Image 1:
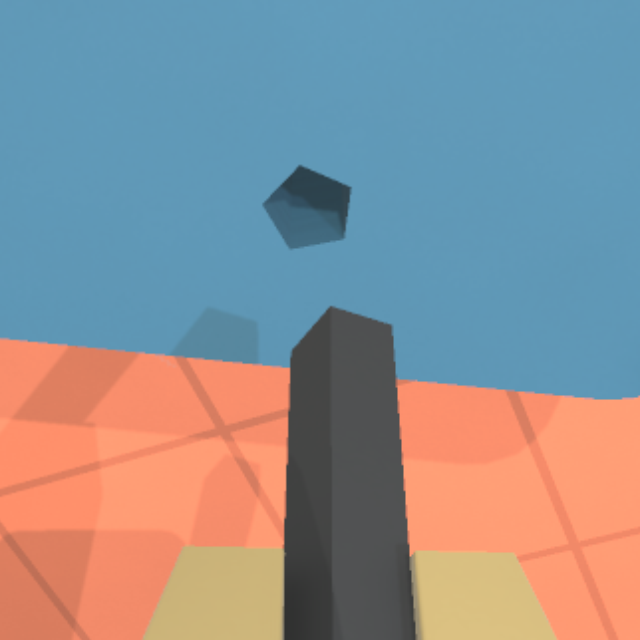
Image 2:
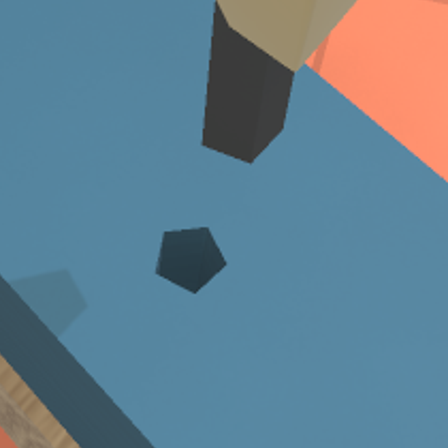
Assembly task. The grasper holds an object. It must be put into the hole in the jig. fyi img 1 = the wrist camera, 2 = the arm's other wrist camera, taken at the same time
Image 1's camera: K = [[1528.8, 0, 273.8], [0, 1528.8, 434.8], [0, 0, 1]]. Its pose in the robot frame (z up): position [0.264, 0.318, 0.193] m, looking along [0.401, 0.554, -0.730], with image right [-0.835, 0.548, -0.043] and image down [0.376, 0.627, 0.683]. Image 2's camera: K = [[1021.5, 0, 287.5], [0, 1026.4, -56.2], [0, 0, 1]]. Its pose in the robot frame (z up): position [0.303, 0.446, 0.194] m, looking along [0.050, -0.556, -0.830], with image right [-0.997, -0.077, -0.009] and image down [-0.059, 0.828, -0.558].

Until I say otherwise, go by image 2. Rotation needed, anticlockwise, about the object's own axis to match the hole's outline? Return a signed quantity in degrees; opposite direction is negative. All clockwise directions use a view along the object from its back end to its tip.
-5

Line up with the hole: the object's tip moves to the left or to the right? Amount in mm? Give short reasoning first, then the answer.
Tip at (239, 125), hole at (189, 257)
Gap along the axis ≈ 37.3 mm
Pushed straight in, it lands at (211, 268)
Its miss has a component of 23.3 px to the right
Scale that way ≈ 6.92 px/mm
Offset = 23.3 / 6.92 = 3.4 mm
Answer: 3.4 mm left

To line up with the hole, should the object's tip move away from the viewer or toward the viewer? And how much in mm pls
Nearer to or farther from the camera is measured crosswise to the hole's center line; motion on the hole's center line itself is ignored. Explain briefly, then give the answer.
Image 2: tip at (239, 125), hole at (189, 257)
Image 1: tip at (345, 352), hole at (309, 209)
Let g be the gap along the axis, d the offset away from image 2's camera, and s the offset to the right in image 2
s ≈ 3.4 mm
In image 2 it looks 15.4 mm out along the axis: 0.44 g + 0.9 d - 0.02 s = 15.4
In image 1 it looks 13.4 mm out along the axis: 0.38 g - 0.8 d - 0.46 s = 13.4
Solving: g = 37.2 mm, d = -1.0 mm
Answer: 1.0 mm away

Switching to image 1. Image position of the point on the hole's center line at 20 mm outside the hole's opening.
(309, 282)

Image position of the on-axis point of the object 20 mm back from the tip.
(348, 472)

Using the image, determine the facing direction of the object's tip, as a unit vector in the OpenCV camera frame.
[0.03, -0.54, 0.84]

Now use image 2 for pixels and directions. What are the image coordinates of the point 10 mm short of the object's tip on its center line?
(246, 77)

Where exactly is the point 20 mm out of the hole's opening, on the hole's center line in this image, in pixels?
(200, 187)

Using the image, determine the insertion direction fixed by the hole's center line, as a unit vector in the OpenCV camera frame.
[-0.14, 0.68, 0.72]

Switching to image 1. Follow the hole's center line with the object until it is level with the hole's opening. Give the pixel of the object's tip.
(339, 203)

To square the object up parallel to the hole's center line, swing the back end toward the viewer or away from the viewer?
Toward
